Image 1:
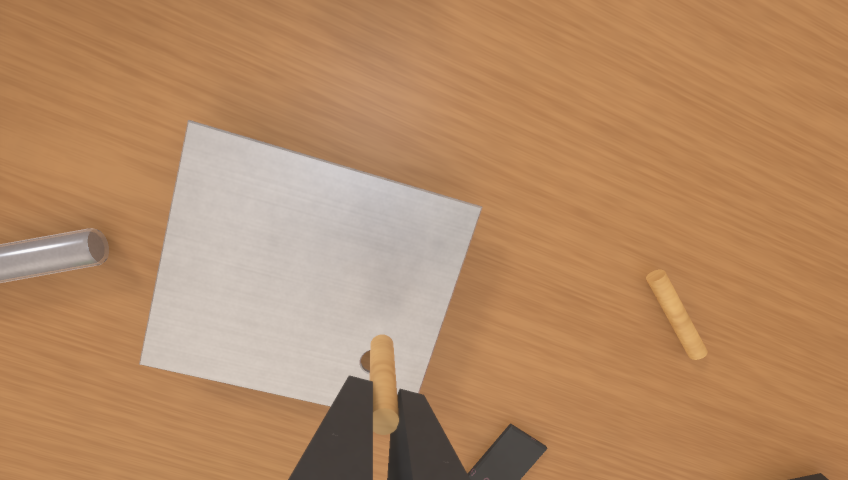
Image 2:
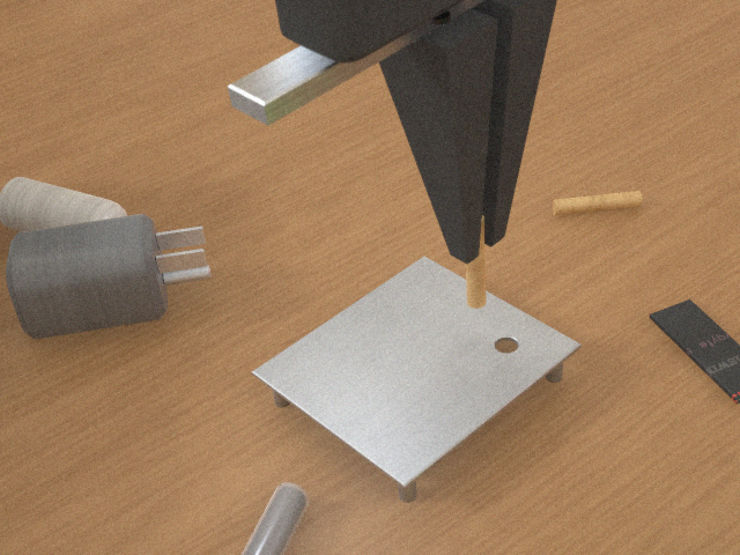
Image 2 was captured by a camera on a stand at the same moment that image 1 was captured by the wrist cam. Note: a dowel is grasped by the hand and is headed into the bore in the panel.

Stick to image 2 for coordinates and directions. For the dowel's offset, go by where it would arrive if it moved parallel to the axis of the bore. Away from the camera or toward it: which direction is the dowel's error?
Away from the camera.
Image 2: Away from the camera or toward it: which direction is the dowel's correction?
Toward the camera.
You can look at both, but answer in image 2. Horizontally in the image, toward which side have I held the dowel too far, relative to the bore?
The left.
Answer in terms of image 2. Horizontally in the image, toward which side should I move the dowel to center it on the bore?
The right.
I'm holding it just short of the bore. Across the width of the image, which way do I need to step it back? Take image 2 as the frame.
To the right.
